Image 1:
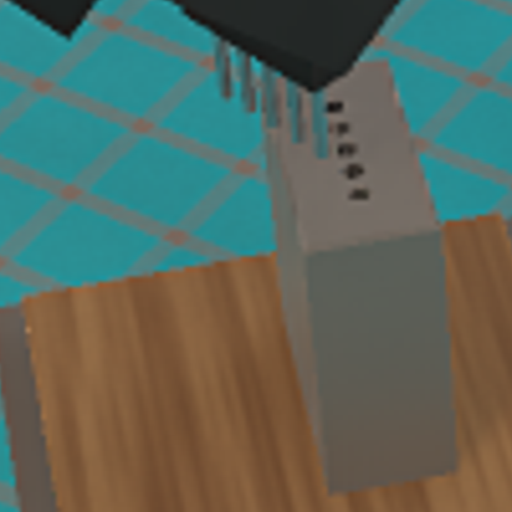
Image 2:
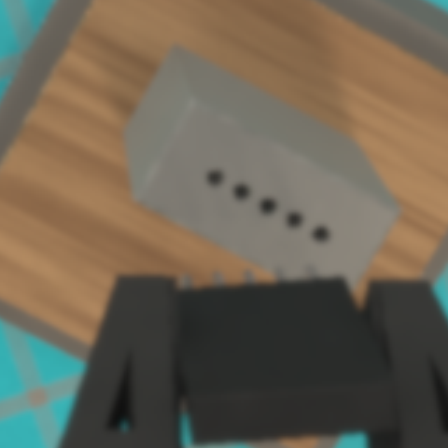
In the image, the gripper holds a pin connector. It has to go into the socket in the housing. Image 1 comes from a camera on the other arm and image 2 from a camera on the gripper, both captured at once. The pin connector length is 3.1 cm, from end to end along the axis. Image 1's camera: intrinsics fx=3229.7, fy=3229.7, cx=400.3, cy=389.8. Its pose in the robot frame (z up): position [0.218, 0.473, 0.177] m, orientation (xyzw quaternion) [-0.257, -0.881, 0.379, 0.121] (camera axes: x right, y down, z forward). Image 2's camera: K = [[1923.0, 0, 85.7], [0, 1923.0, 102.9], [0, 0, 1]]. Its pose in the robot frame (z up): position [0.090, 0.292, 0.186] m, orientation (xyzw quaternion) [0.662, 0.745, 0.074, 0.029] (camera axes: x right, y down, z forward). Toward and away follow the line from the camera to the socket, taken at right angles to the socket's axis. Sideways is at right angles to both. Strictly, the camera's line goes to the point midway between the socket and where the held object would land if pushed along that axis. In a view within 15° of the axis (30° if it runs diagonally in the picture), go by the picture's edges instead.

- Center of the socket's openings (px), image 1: [346, 148]
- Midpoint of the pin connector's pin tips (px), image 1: [274, 124]
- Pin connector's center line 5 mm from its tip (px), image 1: [268, 69]
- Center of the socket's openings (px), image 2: [268, 206]
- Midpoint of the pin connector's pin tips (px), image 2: [247, 274]
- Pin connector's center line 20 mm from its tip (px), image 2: [275, 360]
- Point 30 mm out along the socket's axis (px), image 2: [316, 326]
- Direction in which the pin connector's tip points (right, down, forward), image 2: [-0.02, -0.22, 0.98]
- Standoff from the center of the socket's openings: 4 mm
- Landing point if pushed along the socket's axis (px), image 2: [243, 261]
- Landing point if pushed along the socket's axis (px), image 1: [278, 165]
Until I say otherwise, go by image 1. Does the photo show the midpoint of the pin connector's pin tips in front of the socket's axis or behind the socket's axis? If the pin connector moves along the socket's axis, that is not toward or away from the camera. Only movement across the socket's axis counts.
In front
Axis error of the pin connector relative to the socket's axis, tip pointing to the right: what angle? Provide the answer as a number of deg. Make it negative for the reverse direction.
0
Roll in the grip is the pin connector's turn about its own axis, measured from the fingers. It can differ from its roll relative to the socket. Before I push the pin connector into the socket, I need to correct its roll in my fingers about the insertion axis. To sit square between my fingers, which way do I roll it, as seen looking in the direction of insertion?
Clockwise
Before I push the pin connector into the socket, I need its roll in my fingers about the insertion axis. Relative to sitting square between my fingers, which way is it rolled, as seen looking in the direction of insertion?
Counterclockwise
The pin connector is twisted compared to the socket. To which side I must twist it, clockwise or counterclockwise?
Clockwise
